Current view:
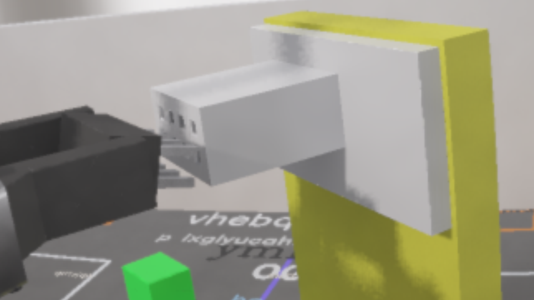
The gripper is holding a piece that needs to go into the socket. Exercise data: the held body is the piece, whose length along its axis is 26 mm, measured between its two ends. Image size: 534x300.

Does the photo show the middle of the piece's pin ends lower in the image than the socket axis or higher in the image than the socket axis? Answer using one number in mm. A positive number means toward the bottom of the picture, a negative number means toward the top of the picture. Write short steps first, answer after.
Leading end at (171, 156), socket at (178, 134)
Gap along the axis ≈ 6.1 mm
Pushed straight in, it lands at (192, 151)
Its miss has a component of 20.0 px toward the bottom of the picture
Scale that way ≈ 3.67 px/mm
Offset = 20.0 / 3.67 = 5.4 mm
Answer: 5.4
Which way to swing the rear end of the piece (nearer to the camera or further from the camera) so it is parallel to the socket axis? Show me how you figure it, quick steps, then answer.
Leading end at (171, 156)
10 mm back along its center line: (137, 156)
If it were straight, that would be at (136, 165)
The difference has a component of 1.9 px nearer to the camera
At about 1.01 px/mm, that's 1.9 / 1.01 = 1.9 mm
Its rear end leans asin(1.9 / 10) = 11° that way, so its leading end points further from the camera
Answer: Further
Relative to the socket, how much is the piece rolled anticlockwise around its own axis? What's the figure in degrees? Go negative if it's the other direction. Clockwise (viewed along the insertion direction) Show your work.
Across its leading end, its midline runs from (169, 175) to (173, 137)
Matched to the socket, that would run from (170, 175) to (173, 137)
So it's rolled about 0°
Answer: 0
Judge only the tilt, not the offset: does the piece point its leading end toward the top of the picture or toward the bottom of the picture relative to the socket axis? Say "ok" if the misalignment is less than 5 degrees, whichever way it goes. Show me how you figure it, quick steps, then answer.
Leading end at (171, 156)
10 mm back along its center line: (137, 156)
If it were straight, that would be at (136, 165)
The difference has a component of 8.5 px toward the top of the picture
At about 3.86 px/mm, that's 8.5 / 3.86 = 2.2 mm
Its rear end leans asin(2.2 / 10) = 13° that way, so its leading end points toward the bottom of the picture
Answer: Down
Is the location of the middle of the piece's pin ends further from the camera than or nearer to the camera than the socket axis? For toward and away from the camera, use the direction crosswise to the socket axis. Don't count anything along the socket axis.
Nearer
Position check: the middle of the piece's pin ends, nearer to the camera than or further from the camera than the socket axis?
Nearer
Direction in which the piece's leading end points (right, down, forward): [0.80, 0.07, 0.59]
